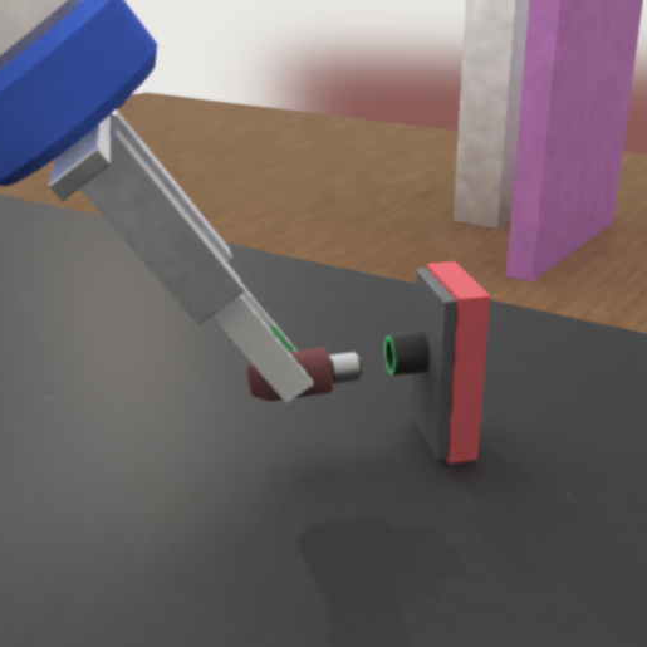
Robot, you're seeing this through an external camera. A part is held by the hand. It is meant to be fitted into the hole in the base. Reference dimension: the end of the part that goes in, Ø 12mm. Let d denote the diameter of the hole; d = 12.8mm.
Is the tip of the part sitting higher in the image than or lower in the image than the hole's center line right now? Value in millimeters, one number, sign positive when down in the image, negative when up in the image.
3.3
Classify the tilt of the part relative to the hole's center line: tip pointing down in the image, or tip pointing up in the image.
up
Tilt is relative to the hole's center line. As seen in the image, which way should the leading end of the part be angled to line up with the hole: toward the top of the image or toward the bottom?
bottom
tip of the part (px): (359, 365)
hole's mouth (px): (389, 355)
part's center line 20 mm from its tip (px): (313, 372)
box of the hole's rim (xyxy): [385, 340, 393, 370]
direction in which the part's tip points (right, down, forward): [0.96, -0.14, 0.23]
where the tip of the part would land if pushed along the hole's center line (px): (390, 362)
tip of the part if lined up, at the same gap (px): (358, 358)
